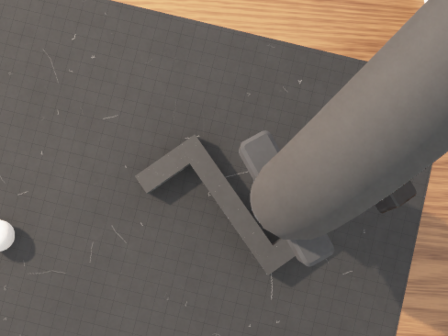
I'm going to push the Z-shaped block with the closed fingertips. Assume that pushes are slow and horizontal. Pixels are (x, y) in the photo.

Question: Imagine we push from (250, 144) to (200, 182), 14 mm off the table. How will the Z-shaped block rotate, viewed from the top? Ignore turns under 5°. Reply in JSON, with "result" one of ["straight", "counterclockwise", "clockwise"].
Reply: {"result": "counterclockwise"}
